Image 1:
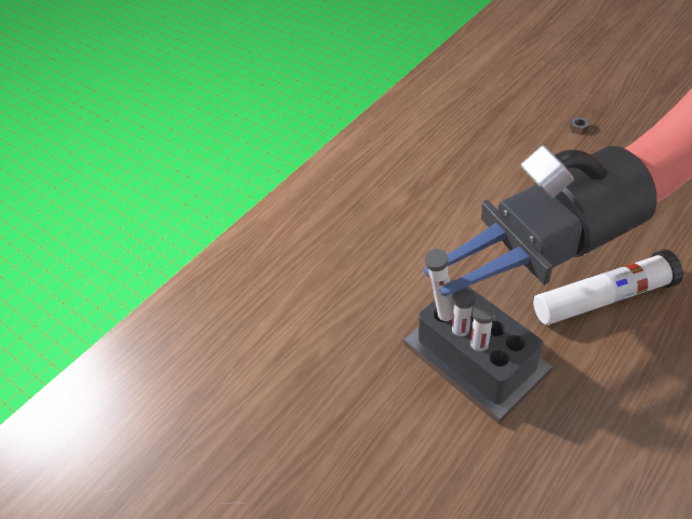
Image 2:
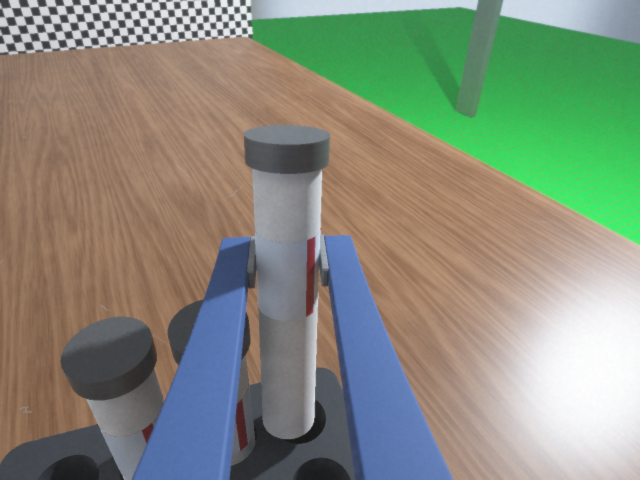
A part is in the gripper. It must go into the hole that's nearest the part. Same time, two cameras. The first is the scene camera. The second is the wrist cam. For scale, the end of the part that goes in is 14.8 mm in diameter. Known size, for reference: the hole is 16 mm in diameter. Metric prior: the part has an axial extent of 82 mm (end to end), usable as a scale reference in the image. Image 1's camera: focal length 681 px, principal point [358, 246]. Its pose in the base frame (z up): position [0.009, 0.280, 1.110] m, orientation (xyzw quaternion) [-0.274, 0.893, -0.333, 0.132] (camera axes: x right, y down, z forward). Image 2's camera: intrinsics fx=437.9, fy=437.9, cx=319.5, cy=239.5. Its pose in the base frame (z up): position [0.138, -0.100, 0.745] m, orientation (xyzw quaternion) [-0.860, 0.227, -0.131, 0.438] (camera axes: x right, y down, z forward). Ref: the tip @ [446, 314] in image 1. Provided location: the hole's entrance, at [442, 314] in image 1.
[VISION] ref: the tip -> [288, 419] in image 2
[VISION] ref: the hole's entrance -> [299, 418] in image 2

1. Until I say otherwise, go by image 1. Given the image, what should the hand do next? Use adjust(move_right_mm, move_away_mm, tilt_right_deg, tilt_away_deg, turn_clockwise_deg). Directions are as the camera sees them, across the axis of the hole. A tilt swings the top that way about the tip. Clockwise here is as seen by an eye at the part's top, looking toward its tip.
adjust(-3.5, 1.3, 8, 5, 0)
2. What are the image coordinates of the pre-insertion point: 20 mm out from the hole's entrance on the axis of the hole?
[443, 300]
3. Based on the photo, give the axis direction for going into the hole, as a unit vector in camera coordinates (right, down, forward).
[0.05, 0.67, 0.74]
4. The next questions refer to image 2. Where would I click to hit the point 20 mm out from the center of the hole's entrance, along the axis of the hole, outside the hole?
[299, 375]
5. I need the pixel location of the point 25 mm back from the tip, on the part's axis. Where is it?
[288, 351]
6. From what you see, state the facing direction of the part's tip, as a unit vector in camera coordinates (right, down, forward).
[-0.03, 0.90, 0.44]
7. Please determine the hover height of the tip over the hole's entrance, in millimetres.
3
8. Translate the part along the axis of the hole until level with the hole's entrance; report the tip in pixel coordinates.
[288, 425]
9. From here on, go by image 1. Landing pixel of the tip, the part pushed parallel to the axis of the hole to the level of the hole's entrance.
[446, 316]
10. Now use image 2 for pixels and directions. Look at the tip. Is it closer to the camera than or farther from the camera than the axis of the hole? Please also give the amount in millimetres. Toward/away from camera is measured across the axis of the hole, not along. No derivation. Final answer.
2 mm closer
